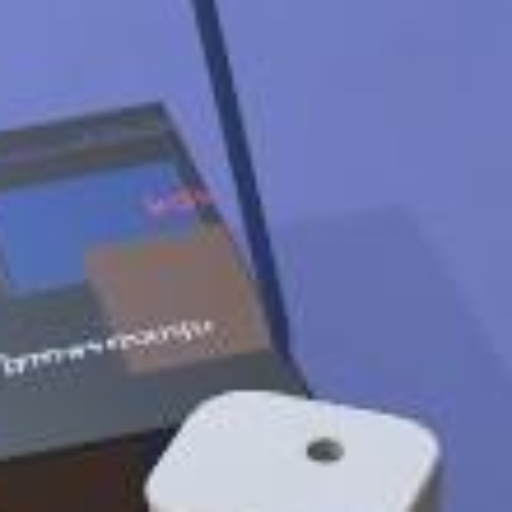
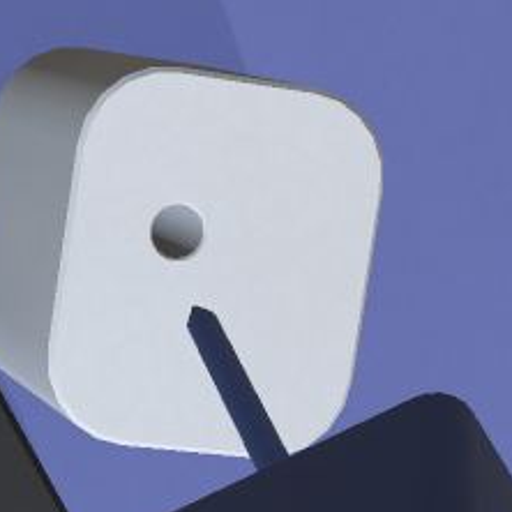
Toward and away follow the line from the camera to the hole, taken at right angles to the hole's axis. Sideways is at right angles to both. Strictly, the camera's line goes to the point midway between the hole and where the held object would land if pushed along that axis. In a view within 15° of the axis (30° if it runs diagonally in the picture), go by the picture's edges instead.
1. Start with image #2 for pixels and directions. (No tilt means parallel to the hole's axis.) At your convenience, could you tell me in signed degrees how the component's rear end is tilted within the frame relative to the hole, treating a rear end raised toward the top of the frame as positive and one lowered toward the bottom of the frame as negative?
-14°

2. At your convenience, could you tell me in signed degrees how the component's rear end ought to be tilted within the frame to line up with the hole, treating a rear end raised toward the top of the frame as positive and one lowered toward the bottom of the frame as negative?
+14°

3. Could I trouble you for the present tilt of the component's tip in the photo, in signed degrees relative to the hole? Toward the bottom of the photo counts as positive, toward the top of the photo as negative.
-14°

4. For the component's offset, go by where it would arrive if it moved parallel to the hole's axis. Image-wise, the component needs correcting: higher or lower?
Higher

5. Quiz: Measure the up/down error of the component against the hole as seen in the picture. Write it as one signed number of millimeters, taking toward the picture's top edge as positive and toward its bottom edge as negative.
-4.1 mm
